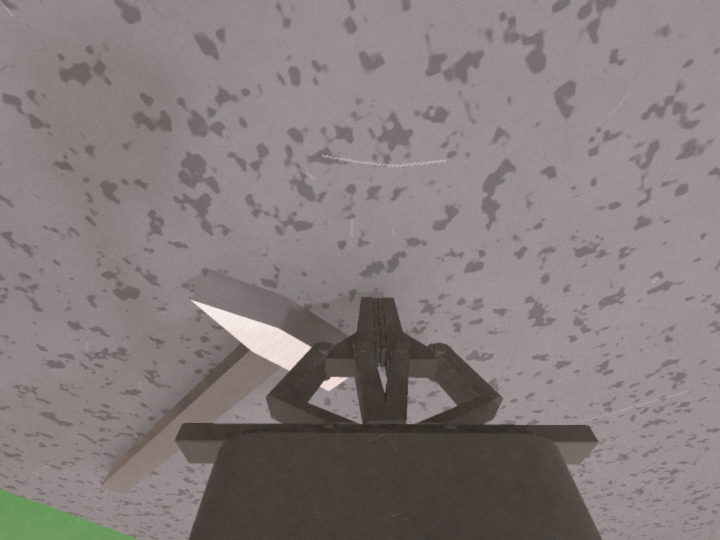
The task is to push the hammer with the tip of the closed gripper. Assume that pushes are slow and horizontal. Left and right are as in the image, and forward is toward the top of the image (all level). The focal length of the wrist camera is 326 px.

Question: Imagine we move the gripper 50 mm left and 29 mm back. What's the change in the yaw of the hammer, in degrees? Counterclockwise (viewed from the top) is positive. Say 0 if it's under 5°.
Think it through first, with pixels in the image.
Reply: The push goes from (376, 306) to (280, 347).
In the image, it goes mostly left.
The center of mass is at (270, 353). Projected to the push's height, it's at (271, 348).
The push's line passes through the center of mass.
Pushing left, through the center of mass, slides it with almost no turn.
Answer: 0
